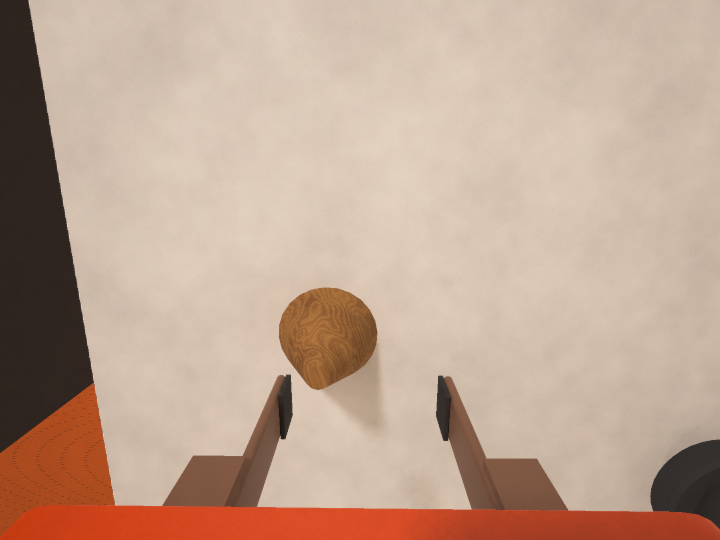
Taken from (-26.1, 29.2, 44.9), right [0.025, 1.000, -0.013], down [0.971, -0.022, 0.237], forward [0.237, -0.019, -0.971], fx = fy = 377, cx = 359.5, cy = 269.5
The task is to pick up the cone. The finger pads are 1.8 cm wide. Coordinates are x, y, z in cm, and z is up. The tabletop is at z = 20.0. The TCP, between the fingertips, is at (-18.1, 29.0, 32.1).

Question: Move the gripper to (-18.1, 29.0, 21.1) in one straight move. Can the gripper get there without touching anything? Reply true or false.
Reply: false

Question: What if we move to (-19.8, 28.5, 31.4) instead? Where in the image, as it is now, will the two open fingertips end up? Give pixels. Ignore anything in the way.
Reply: (278, 345) and (420, 346)

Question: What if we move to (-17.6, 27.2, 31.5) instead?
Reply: (251, 397) and (388, 398)
